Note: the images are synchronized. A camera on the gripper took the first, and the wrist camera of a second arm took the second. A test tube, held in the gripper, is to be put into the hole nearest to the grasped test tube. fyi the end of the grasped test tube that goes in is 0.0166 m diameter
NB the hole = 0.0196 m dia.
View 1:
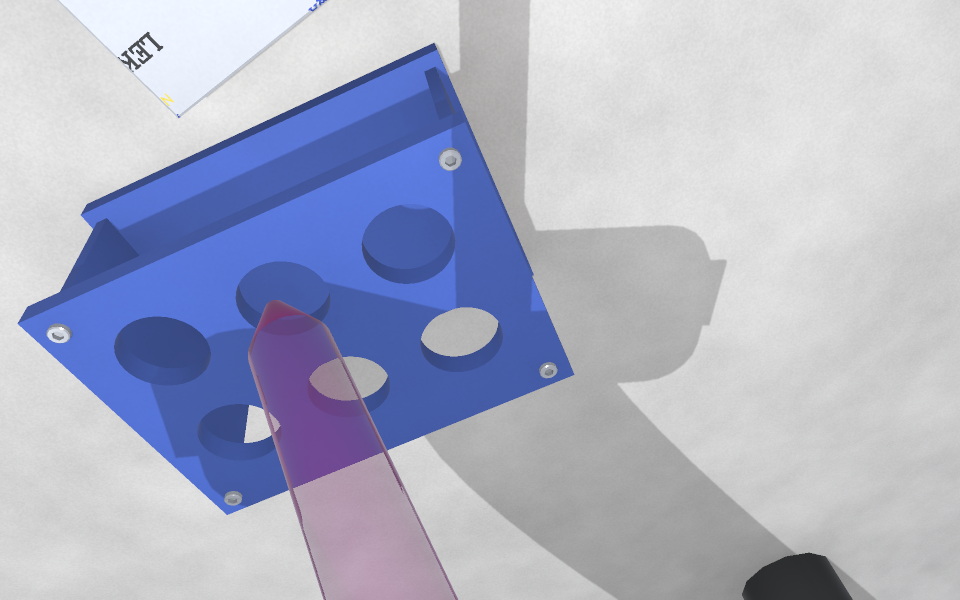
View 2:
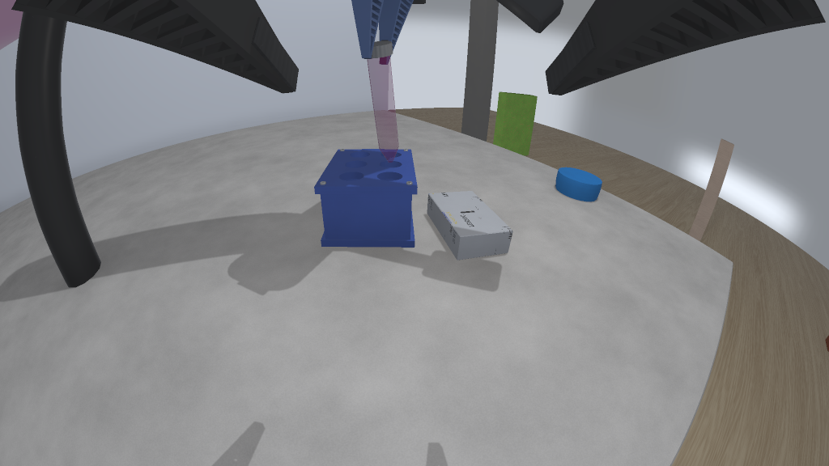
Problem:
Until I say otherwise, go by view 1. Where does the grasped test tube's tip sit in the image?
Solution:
(274, 308)

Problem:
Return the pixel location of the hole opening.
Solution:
(283, 299)

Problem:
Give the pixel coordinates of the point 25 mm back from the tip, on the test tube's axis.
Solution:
(304, 382)

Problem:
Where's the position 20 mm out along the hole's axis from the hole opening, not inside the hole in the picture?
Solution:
(277, 361)

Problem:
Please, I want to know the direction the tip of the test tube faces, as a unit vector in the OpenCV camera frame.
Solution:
[-0.42, -0.55, 0.72]

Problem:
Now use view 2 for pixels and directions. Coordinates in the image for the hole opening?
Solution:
(390, 164)

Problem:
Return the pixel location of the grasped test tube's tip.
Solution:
(390, 161)

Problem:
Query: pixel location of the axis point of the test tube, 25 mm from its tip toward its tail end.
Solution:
(387, 135)

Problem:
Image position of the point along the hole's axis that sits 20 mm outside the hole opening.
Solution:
(390, 141)

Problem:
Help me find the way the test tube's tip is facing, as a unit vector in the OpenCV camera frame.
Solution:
[0.06, 0.70, 0.72]

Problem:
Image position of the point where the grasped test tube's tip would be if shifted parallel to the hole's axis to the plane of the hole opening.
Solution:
(390, 163)

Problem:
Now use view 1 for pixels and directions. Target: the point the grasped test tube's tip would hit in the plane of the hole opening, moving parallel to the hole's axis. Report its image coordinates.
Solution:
(275, 302)

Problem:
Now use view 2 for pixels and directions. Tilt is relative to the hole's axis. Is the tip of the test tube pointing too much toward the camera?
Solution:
No

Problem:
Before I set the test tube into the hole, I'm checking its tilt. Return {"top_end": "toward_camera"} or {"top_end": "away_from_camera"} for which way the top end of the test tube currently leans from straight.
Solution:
{"top_end": "toward_camera"}

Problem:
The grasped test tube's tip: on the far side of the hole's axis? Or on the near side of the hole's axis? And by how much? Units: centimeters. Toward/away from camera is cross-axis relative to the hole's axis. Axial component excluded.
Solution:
0.2 cm to the far side

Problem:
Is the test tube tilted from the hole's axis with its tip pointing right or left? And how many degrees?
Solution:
6° right

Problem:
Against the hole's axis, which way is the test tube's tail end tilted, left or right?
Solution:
Left
